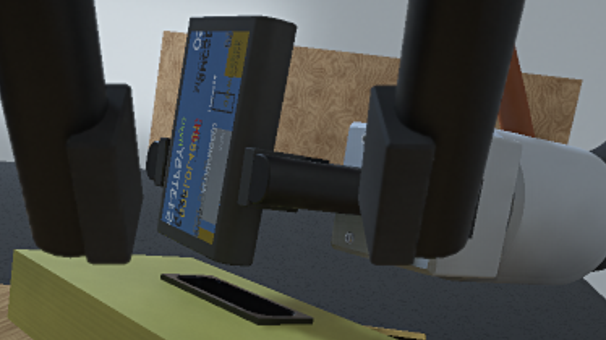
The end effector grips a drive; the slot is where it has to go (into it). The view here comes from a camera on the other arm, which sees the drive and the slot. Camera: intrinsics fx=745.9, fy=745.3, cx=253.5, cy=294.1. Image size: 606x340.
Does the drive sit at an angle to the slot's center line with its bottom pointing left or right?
Left
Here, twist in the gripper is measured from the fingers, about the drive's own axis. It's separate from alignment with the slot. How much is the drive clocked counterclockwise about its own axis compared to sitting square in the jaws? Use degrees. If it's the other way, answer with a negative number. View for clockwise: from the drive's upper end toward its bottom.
0
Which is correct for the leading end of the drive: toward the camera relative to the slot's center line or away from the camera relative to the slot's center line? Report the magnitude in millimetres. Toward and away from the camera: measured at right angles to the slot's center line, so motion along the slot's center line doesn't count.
Hard to tell from this view: probably between 13 mm away and 26 mm away. I'd look again from closer, or from another side.
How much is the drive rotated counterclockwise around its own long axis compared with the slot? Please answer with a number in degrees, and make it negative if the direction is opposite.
-3
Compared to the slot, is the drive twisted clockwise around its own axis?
Yes
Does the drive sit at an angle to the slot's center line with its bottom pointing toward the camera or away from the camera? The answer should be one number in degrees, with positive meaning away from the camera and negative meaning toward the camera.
2
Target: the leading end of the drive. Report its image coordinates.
[201, 246]
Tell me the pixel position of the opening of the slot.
[232, 294]
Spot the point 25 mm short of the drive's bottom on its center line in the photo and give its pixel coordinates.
[213, 177]
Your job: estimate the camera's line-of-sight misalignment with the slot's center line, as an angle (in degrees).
79
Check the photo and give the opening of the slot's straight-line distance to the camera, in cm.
25.5 cm
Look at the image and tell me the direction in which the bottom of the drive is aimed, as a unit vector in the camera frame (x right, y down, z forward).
[-0.18, 0.96, 0.22]
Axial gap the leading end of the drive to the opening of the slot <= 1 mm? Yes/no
No
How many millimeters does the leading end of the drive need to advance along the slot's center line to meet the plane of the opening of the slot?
12 mm
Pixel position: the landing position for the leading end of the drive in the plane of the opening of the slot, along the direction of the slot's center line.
[196, 279]
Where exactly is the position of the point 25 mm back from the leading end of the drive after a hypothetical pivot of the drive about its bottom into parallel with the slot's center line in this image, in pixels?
[211, 177]
